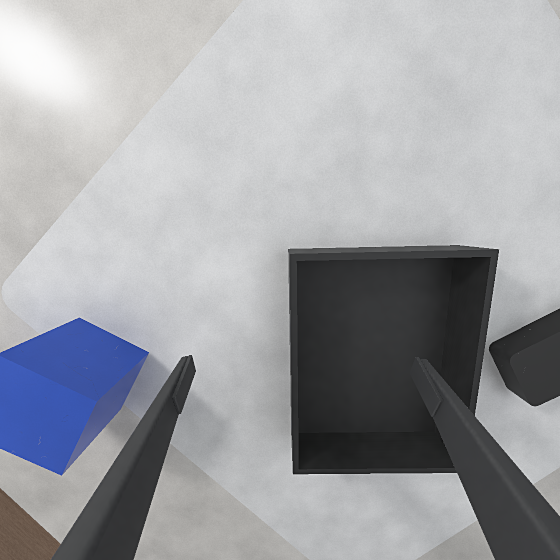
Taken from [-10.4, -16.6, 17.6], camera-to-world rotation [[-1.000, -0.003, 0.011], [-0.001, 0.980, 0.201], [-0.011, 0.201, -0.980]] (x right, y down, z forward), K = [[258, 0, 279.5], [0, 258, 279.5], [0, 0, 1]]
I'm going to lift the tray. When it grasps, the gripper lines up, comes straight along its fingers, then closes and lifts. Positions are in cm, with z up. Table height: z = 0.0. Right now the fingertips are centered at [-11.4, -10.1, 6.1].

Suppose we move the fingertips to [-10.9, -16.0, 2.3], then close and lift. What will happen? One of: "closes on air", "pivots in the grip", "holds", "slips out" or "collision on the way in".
collision on the way in
